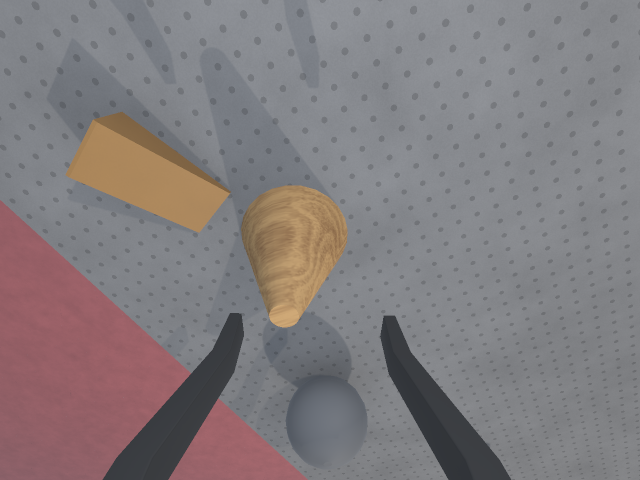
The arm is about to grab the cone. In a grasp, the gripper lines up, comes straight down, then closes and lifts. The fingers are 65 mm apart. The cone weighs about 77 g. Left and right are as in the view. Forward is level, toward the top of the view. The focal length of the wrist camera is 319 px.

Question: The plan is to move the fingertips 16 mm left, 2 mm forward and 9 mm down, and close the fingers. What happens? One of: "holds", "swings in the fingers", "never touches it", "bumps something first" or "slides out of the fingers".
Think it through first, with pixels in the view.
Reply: Open fingertips: [212, 308] and [346, 310]
Their height above the table: 71 mm
Way in: clear.
The fingers overlap it by 7 mm from their tips.
Width at the pads: 19 mm
Once gripped, the pads press on it about 20° from head-on.
Weight: about 77 g
Center of mass: [292, 254], 2 mm horizontally from the middle of where it's gripped
The pads can hold that.
Answer: holds
